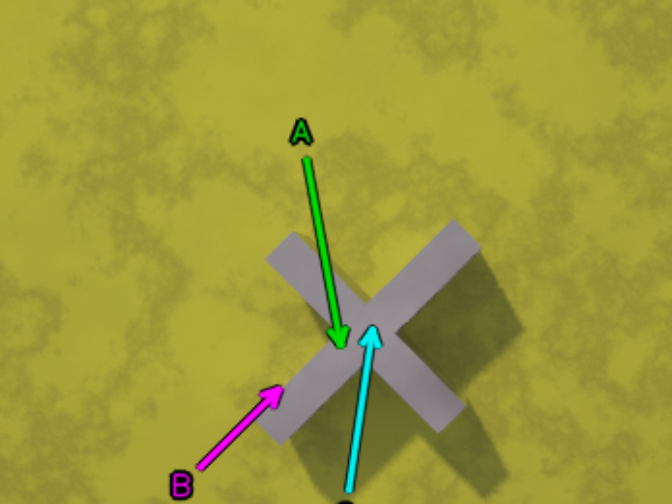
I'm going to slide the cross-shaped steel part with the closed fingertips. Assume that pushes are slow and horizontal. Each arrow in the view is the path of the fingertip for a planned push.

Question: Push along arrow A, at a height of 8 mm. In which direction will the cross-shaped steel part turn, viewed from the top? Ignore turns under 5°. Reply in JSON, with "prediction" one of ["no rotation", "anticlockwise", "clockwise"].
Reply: {"prediction": "anticlockwise"}
